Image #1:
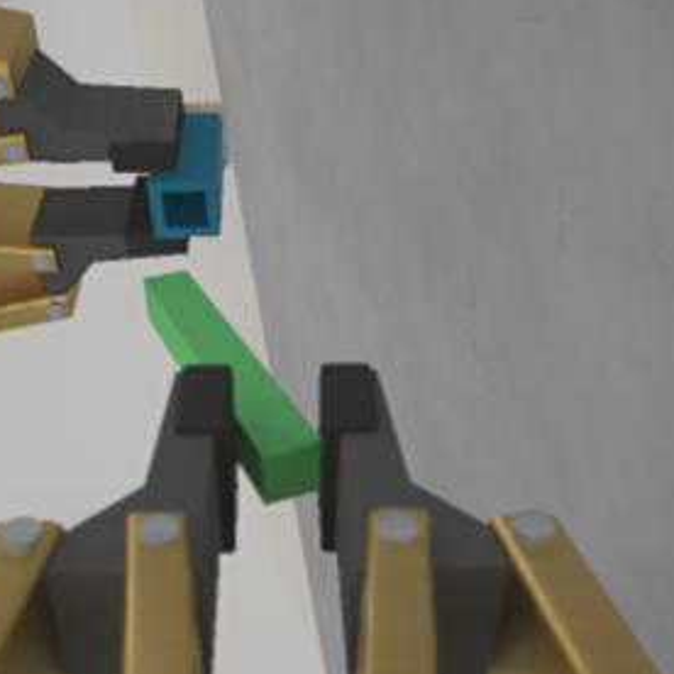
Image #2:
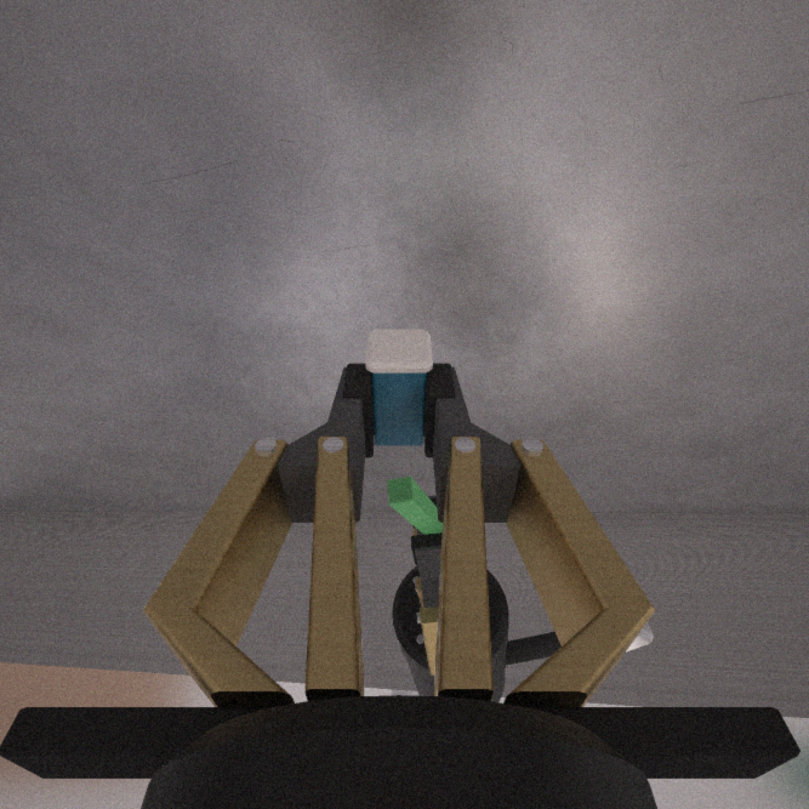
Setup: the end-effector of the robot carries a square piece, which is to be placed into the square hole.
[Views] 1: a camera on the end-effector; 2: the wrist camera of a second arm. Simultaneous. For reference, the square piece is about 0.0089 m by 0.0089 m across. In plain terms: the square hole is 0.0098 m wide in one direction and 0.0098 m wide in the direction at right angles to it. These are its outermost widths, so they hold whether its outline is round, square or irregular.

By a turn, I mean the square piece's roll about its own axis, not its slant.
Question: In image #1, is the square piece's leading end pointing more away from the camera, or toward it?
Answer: Away
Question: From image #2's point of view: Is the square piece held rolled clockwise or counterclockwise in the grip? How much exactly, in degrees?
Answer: Clockwise, 3.1°
